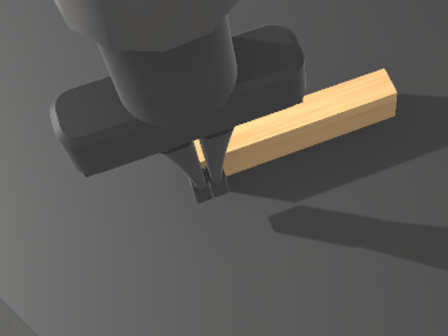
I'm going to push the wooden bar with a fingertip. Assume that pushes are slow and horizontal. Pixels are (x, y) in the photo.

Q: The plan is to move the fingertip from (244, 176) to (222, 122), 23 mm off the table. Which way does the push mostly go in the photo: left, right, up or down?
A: up

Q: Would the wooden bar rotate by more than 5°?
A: Yes
